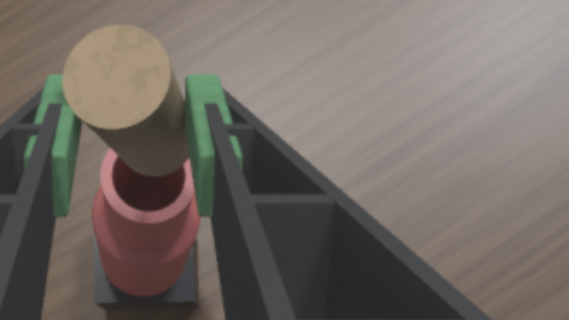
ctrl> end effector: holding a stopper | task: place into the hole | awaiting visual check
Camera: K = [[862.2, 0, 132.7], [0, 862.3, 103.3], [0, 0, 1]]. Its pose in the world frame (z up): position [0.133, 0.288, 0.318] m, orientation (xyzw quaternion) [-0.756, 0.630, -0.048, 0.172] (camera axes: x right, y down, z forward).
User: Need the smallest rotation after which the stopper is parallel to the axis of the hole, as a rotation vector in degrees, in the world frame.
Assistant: [11, 3, 0]
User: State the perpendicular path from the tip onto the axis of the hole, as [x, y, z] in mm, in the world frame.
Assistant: [-0.6, 1.0, 0.2]
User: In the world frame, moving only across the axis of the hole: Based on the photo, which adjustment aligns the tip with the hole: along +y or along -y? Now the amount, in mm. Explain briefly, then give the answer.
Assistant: Move right ≈ -1.1 mm, along [0.20, -0.97, -0.15]
Move toward the bottom of the picture ≈ 0.4 mm, along [-0.98, -0.20, 0.00]
y: -1.1 × -0.97 + 0.4 × -0.2 = 1.0 mm
Answer: +y, 1.0 mm
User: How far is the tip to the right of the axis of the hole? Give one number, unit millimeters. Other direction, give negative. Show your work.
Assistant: Tip at (156, 137), hole at (148, 175)
Gap along the axis ≈ 30.8 mm
Pushed straight in, it lands at (153, 173)
Its miss has a component of 4.4 px right
Scale that way ≈ 4.07 px/mm
Offset = 4.4 / 4.07 = 1.1 mm
Answer: 1.1
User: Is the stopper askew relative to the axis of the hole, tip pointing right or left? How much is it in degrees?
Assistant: Right, 12 degrees
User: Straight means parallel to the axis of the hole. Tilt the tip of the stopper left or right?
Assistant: Left
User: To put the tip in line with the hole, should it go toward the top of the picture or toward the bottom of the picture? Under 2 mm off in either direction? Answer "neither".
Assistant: neither
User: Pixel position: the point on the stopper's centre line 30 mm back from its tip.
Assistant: (126, 92)
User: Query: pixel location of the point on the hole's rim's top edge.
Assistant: (148, 139)
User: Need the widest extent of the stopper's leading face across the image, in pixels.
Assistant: 79 px
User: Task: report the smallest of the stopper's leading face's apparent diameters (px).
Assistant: 74 px
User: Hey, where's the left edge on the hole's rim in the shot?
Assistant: (111, 175)
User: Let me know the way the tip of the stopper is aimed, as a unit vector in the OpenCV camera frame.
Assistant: [0.20, 0.31, 0.93]
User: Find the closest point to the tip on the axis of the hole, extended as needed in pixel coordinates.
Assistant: (151, 139)
